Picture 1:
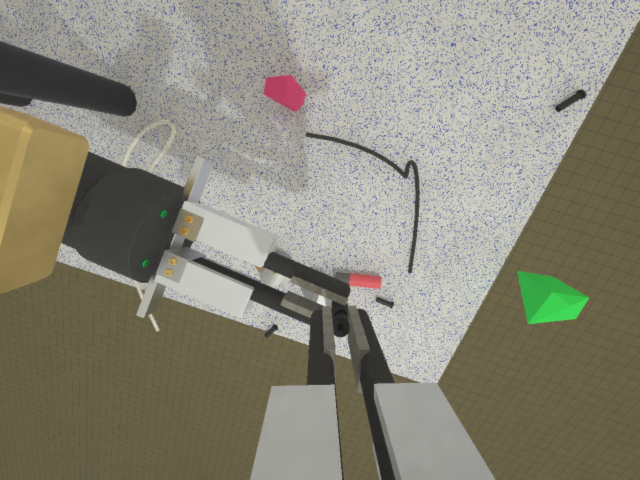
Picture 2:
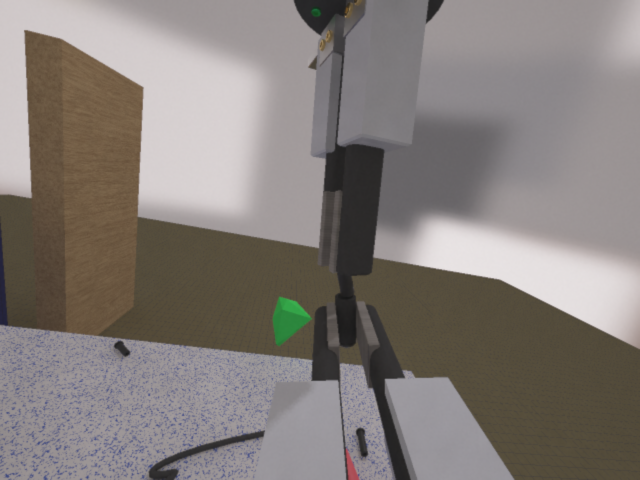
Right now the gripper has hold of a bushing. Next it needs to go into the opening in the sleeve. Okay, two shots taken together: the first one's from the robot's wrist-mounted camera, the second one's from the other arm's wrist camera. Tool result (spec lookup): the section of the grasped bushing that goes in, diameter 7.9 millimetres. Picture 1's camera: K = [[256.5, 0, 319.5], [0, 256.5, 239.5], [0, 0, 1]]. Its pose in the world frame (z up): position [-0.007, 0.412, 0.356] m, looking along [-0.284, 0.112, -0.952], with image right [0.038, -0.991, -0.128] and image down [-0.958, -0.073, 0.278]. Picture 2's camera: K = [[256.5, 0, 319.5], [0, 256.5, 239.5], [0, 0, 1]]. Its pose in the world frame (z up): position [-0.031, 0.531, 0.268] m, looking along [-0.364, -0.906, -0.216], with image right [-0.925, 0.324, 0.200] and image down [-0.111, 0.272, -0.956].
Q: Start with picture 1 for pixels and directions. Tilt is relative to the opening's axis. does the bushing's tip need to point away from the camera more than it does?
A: no
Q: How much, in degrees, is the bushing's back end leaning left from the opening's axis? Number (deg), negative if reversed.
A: 2
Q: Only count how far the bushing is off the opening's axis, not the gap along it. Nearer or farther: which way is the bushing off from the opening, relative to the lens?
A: Farther
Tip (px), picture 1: (341, 319)
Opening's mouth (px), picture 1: (341, 316)
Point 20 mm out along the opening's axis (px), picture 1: (342, 328)
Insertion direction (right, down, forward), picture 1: [0.04, -0.06, 1.00]
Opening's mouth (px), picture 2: (345, 296)
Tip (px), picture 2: (347, 293)
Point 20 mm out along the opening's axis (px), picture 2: (344, 262)
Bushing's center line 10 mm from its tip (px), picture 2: (344, 277)
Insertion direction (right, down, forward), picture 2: [0.04, 0.97, 0.22]
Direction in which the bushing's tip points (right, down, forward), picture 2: [0.18, 0.92, 0.34]
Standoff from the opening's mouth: 1.6 mm
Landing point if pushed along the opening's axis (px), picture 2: (347, 295)
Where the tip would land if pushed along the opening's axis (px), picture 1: (340, 318)
